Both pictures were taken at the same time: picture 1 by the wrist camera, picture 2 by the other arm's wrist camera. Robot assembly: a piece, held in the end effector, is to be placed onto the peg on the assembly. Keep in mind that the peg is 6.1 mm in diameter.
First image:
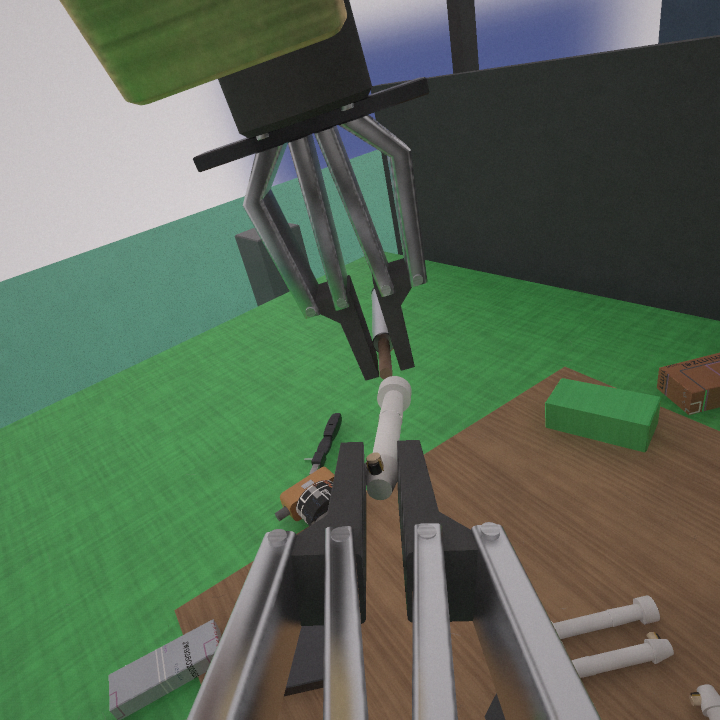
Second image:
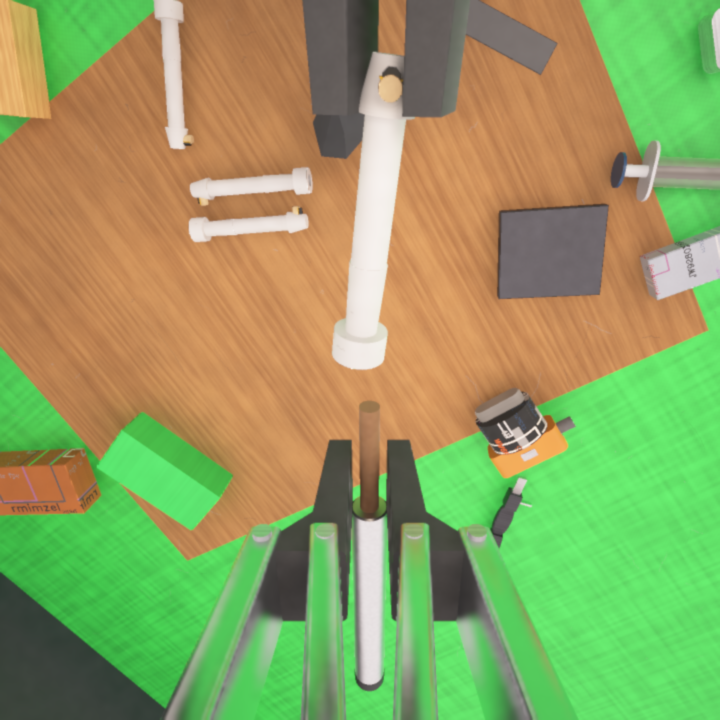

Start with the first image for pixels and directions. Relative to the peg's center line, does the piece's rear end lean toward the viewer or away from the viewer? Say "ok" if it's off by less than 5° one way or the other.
ok
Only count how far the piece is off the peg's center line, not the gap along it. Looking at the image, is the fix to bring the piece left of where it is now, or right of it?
The fix is to bring it left.
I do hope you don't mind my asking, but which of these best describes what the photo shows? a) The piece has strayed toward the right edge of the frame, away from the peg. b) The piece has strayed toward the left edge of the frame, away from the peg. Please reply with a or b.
a
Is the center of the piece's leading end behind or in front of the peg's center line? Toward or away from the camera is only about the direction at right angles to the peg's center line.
behind
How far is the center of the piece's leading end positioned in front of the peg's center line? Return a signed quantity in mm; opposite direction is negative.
-1.3
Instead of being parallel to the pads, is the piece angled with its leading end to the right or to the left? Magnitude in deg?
right, 6.6°
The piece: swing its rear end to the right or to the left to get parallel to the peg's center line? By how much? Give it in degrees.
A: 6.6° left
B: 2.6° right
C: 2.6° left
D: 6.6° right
D
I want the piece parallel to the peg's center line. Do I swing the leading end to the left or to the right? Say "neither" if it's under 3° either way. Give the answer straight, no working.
left
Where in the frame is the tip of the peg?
[385, 373]
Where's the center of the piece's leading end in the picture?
[395, 390]
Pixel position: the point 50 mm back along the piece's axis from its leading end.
[385, 454]
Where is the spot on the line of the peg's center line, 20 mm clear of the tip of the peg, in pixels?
[387, 393]
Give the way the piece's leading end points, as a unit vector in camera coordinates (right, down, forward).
[0.11, -0.40, 0.91]
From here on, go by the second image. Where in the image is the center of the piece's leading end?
[358, 355]
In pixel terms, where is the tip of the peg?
[369, 406]
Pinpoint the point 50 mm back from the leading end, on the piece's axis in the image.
[380, 162]
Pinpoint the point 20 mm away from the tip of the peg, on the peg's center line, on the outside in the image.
[369, 344]
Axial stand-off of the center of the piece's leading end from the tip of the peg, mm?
15.5 mm
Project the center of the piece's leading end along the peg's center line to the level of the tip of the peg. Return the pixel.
[358, 402]
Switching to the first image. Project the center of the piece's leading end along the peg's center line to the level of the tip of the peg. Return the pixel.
[393, 375]
